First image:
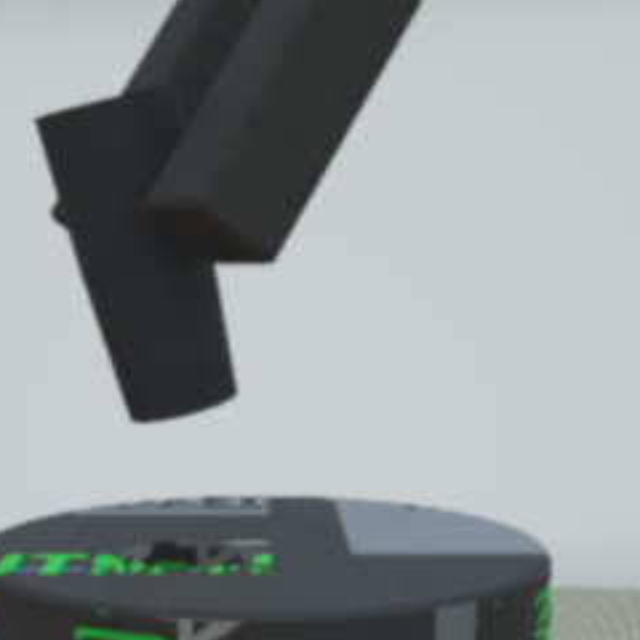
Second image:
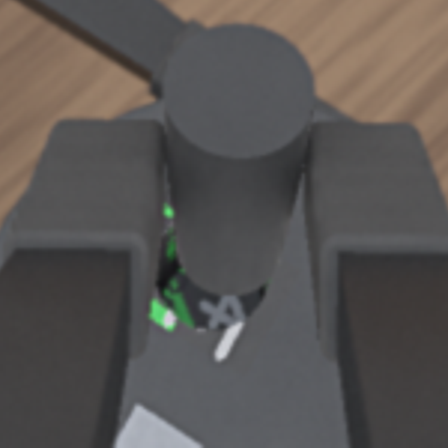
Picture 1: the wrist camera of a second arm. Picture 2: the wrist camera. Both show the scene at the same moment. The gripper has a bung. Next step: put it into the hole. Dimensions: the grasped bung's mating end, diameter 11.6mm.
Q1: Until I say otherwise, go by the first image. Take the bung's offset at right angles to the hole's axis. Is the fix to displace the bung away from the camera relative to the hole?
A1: No
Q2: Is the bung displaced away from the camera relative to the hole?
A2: Yes
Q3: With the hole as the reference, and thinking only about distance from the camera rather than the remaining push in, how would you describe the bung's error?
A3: Further from the camera than the target
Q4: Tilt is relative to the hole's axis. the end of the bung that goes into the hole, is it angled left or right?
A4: right
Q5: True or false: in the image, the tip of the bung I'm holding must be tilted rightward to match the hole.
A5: False
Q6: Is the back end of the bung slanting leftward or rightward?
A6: It slants leftward.
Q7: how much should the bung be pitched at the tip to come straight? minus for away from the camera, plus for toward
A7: +6°
